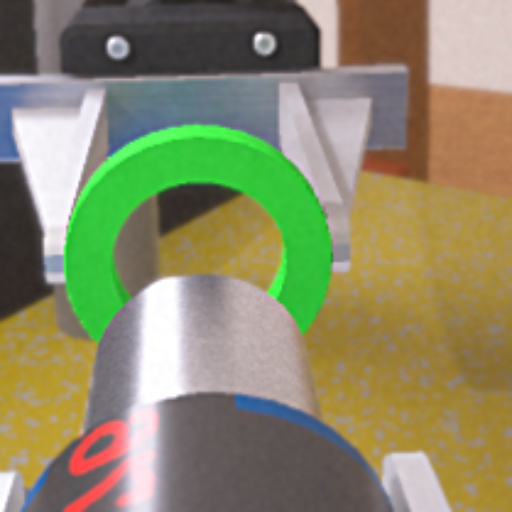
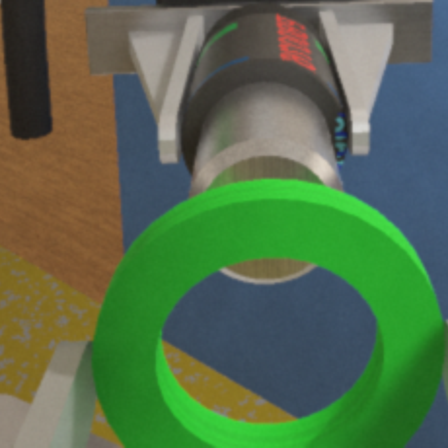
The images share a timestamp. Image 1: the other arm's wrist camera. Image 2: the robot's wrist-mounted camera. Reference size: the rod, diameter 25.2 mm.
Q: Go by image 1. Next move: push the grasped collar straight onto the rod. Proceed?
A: Yes. It's lined up and straight, so push it straight on.
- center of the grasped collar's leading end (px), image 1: (199, 264)
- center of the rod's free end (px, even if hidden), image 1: (201, 364)
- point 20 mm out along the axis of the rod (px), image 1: (199, 285)
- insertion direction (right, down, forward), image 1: [0.05, 0.22, -0.97]
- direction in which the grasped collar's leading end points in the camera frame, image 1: [0.05, 0.22, -0.97]
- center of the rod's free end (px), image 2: (267, 218)
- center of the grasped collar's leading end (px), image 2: (270, 332)
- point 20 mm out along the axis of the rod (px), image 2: (269, 299)
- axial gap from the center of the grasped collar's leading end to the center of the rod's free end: 26.4 mm
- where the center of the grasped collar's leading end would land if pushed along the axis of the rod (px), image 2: (266, 218)
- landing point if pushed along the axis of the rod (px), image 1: (201, 364)
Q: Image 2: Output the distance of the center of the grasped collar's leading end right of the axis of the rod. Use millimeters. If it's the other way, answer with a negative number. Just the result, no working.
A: 0.0
